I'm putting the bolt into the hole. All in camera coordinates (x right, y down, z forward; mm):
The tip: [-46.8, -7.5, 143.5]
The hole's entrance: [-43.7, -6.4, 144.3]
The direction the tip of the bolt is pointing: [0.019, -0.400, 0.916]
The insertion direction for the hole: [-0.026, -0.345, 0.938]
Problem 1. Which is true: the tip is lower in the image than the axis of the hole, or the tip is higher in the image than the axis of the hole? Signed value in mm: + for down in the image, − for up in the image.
-1.3
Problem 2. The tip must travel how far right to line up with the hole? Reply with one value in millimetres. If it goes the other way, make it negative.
3.0
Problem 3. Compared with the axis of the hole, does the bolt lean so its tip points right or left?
right
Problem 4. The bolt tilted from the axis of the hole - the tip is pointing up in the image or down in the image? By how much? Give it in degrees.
up, 3°
